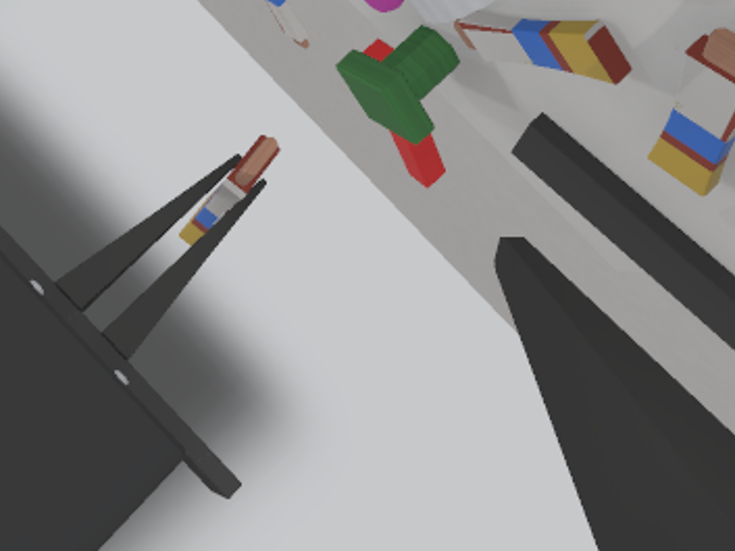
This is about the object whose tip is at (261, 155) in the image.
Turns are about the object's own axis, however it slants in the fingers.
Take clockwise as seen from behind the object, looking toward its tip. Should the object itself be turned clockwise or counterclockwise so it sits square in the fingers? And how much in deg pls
counterclockwise, 7.6°
